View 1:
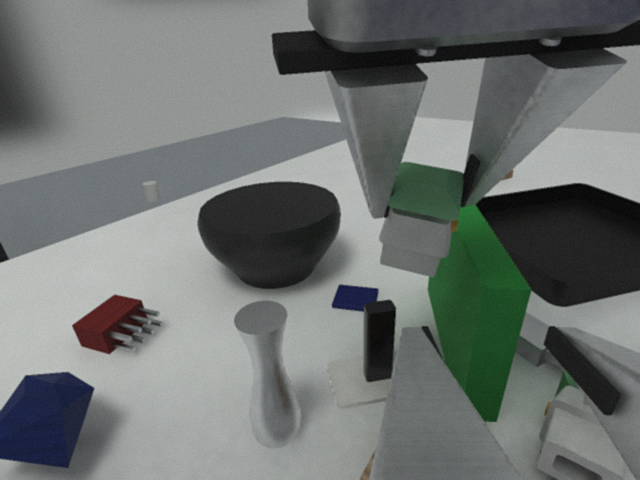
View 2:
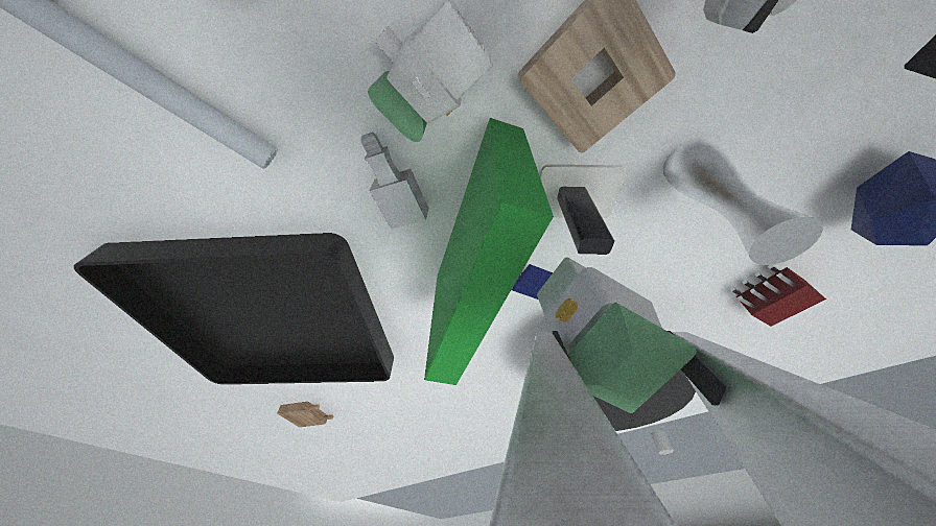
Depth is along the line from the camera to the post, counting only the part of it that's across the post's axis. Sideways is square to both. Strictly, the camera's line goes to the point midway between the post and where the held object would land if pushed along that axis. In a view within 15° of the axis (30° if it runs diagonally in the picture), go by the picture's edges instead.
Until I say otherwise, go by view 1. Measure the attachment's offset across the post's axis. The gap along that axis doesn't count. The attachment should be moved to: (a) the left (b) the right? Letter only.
a
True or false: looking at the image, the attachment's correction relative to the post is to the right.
False
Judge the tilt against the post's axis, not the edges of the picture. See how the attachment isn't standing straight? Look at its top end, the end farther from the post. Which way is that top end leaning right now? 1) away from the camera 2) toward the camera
2
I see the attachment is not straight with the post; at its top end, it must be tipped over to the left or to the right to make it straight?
It must be tipped to the left.
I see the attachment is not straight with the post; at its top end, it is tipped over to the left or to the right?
It is tipped to the right.
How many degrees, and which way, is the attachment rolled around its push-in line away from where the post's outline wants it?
30° clockwise.
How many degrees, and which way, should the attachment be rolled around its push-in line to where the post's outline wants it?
30° counterclockwise.
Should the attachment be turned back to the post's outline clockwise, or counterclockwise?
counterclockwise
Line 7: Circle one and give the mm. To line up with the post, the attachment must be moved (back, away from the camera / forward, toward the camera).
Forward, toward the camera, 6 mm
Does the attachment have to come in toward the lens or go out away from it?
in
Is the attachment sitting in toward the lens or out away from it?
out
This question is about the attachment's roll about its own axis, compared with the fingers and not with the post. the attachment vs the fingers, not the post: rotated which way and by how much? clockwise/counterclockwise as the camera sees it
clockwise, 30°
